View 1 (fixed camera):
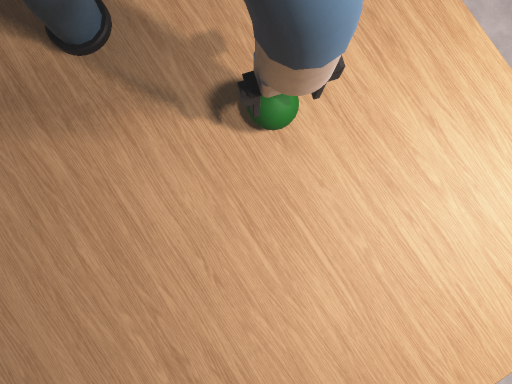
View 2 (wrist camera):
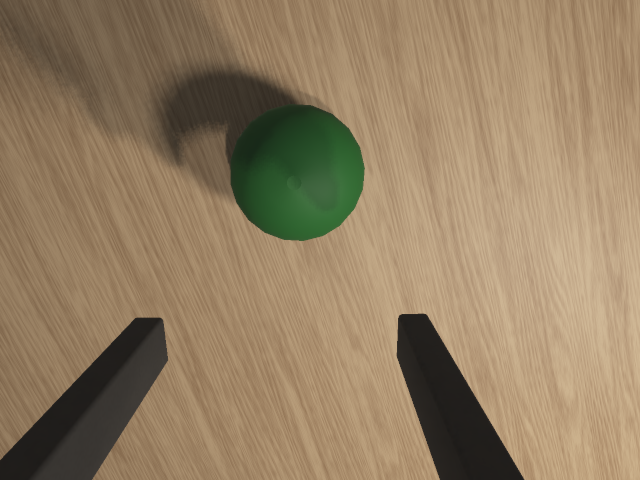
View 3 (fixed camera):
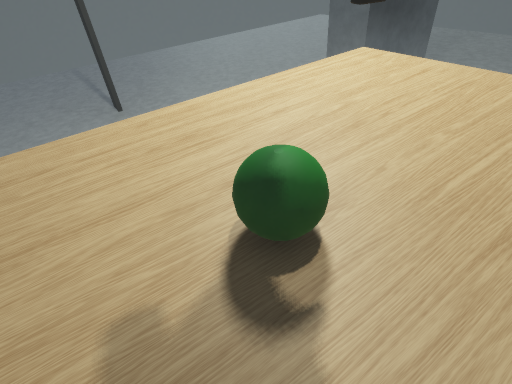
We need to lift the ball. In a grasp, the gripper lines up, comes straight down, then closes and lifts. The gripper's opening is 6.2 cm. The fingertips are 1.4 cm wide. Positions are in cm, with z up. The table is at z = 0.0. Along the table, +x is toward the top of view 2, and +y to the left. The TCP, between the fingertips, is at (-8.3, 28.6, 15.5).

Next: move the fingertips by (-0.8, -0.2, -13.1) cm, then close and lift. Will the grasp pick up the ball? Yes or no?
No
